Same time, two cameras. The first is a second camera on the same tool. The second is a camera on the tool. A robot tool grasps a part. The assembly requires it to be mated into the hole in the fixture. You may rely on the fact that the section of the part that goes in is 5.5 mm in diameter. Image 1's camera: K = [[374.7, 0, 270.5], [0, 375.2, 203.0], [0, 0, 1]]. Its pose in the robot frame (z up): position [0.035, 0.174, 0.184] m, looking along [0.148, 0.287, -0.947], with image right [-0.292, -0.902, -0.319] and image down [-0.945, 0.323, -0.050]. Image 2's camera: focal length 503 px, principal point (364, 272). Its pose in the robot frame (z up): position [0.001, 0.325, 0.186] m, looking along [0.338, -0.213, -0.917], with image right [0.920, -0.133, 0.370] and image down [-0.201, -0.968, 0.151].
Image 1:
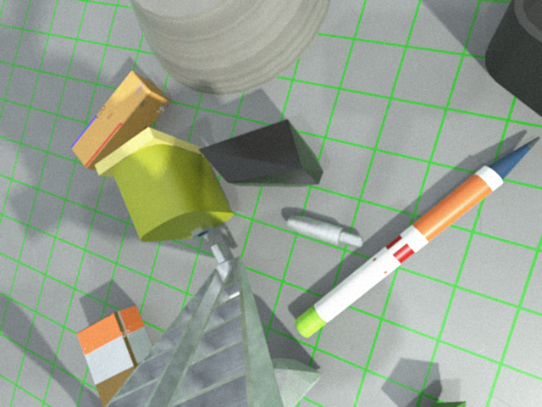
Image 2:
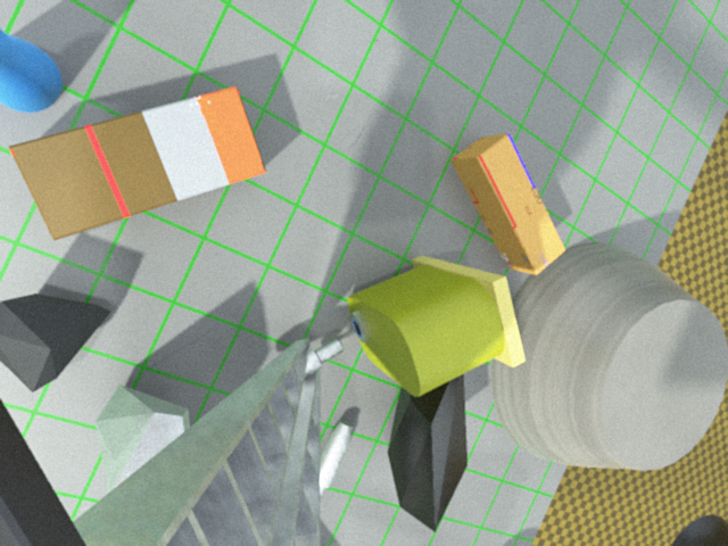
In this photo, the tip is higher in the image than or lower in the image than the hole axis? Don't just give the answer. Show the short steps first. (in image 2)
Tip at (341, 344), hole at (357, 328)
Gap along the axis ≈ 7.9 mm
Pushed straight in, it lands at (359, 336)
Its miss has a component of 8.4 px toward the bottom of the picture
Scale that way ≈ 2.66 px/mm
Offset = 8.4 / 2.66 = 3.2 mm
=> Lower
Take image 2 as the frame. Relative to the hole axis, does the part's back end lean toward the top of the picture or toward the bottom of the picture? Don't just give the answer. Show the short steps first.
Tip at (341, 344)
10 mm back along its center line: (317, 357)
If it were straight, that would be at (316, 355)
The difference has a component of 2.2 px toward the bottom of the picture
At about 2.74 px/mm, that's 2.2 / 2.74 = 0.8 mm
Its back end leans asin(0.8 / 10) = 5° that way, so its tip points toward the top of the picture
=> Down
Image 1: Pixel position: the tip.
(215, 244)
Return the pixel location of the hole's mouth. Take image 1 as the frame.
(203, 233)
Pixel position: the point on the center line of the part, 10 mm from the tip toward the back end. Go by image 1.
(223, 262)
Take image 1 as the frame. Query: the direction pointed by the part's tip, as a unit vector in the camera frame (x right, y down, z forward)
[-0.46, -0.84, 0.28]
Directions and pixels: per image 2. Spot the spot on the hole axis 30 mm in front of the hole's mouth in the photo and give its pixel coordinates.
(283, 360)
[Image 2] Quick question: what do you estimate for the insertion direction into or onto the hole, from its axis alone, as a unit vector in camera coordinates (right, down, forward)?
[0.88, -0.36, 0.30]
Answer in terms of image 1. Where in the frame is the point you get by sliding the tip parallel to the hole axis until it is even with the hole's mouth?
(208, 230)
